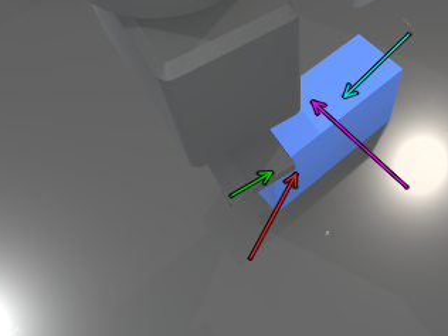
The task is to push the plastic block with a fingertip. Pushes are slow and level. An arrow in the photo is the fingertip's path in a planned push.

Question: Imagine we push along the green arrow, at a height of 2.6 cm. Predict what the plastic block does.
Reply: It slides along with almost no turn.
